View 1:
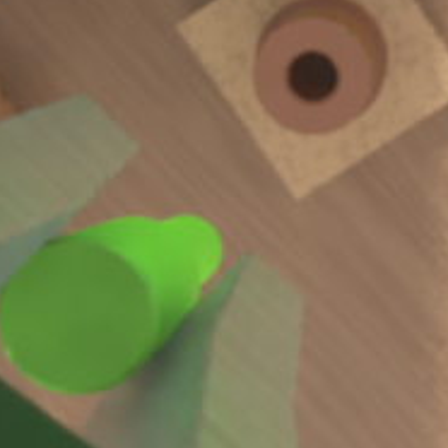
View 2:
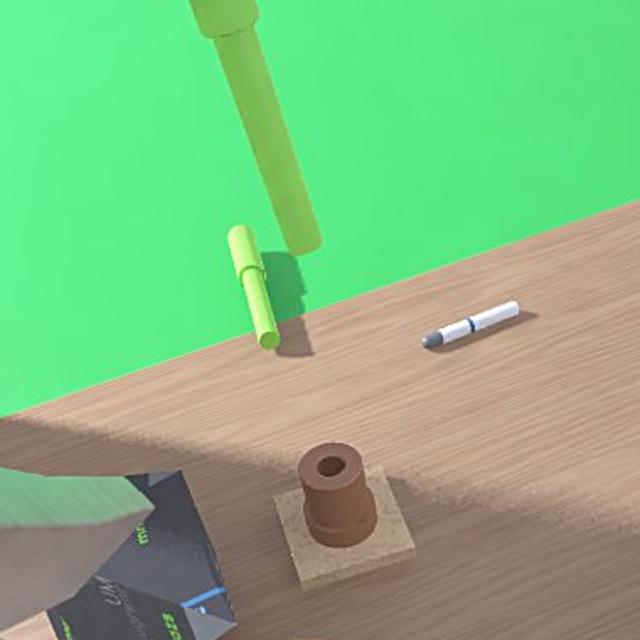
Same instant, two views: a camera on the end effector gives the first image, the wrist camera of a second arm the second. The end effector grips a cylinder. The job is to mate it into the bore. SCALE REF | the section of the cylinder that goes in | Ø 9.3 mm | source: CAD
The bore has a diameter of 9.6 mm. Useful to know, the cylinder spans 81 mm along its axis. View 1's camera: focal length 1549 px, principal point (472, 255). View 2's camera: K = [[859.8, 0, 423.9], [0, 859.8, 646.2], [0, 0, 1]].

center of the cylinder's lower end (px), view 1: (186, 250)
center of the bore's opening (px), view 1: (312, 76)
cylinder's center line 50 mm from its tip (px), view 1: (132, 282)
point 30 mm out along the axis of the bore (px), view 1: (297, 101)
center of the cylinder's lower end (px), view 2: (305, 245)
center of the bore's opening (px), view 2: (330, 465)
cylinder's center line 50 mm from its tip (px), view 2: (226, 12)
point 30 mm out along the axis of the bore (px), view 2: (315, 397)
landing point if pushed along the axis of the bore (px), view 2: (352, 490)
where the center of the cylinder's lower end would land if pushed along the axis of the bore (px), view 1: (262, 134)
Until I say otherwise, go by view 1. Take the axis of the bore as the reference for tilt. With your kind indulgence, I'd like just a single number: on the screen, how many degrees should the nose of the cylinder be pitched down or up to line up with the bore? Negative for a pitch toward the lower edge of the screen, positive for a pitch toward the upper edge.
+10°
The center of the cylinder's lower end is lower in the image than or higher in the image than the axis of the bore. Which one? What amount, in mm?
lower, 10.9 mm
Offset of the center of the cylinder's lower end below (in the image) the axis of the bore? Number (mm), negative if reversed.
+10.9
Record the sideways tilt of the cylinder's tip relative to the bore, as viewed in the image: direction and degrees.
Left, 3°
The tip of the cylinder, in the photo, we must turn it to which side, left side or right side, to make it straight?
right
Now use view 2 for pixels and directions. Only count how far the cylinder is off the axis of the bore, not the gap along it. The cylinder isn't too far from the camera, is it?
No, it isn't.
